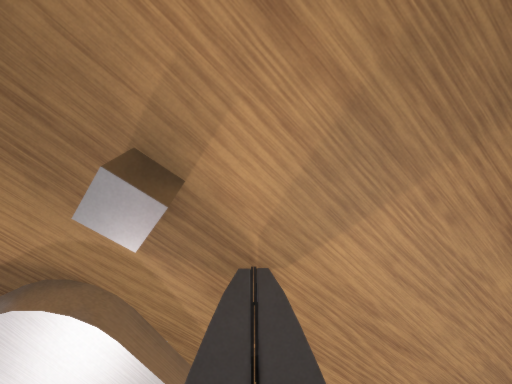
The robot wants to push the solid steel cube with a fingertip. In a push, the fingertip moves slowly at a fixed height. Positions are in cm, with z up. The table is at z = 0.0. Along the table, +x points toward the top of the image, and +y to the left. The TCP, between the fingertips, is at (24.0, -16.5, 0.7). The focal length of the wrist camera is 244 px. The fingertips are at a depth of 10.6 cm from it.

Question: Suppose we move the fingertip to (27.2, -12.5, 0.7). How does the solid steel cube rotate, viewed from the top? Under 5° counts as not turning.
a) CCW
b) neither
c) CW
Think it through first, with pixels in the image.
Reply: The push goes from (253, 281) to (147, 220).
In the image, it goes mostly left.
The center of mass is at (134, 197). Projected to the push's height, it's at (139, 193).
The push's line passes below the center of mass.
Pushing left, below the center of mass, turns it clockwise.
Answer: c
